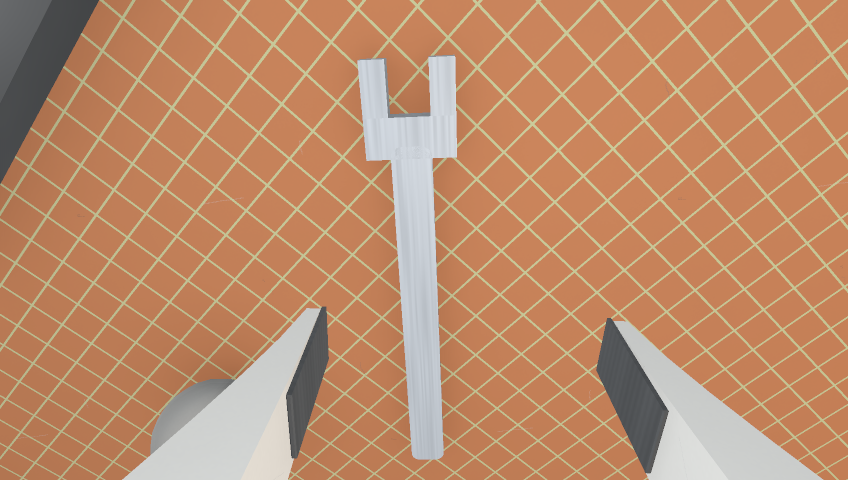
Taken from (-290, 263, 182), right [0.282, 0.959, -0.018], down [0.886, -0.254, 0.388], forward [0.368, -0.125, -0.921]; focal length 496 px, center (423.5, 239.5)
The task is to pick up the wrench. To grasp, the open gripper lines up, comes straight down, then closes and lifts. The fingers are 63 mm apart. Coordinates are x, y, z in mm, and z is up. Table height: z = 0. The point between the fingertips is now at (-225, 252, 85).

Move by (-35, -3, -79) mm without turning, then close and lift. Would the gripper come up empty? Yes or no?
No

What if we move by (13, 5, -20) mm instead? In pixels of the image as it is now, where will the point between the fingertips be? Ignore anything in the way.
(489, 332)

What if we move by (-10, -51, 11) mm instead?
(225, 383)

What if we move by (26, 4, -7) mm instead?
(504, 401)

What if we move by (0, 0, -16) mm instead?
(460, 304)

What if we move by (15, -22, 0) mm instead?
(392, 409)

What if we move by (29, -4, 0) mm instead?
(479, 435)
